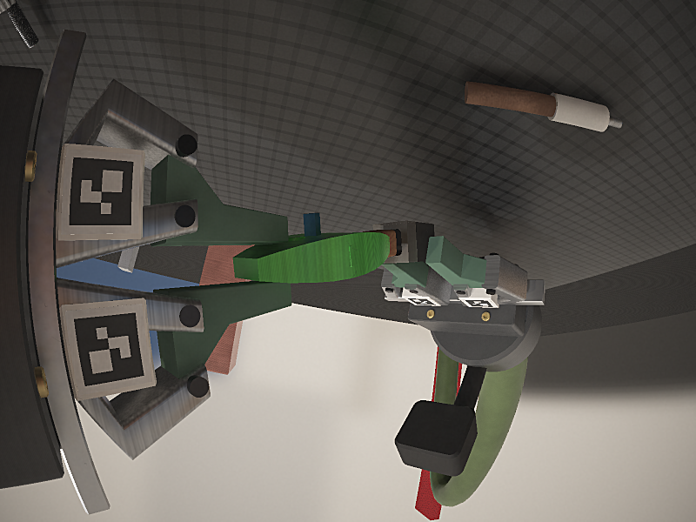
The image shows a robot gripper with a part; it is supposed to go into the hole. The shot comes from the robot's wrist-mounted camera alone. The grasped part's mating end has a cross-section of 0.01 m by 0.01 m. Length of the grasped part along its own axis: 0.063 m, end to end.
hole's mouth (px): (390,242)
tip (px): (385,242)
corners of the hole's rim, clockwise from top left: (378,230), (400,228), (402,255), (380,256)
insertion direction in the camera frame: [0.65, -0.04, 0.76]
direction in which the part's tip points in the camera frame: [0.62, -0.14, 0.77]
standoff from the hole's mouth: 3 mm
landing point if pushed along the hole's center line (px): (390,242)
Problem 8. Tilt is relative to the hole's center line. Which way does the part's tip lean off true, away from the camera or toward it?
Away
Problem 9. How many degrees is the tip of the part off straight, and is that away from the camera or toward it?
2°, away from the camera
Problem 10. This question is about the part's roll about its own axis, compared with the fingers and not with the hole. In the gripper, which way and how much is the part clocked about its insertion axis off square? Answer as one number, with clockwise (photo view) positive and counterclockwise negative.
4°
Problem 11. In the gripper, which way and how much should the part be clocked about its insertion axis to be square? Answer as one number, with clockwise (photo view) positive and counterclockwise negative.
-4°
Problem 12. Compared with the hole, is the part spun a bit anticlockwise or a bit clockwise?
clockwise
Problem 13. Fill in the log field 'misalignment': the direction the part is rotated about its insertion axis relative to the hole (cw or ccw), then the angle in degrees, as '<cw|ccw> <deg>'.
cw 4
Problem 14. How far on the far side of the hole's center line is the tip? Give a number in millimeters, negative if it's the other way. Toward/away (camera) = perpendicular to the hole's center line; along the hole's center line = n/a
0
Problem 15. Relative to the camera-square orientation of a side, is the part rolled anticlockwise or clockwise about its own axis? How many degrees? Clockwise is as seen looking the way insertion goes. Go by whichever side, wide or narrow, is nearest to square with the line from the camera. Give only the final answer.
clockwise, 9°
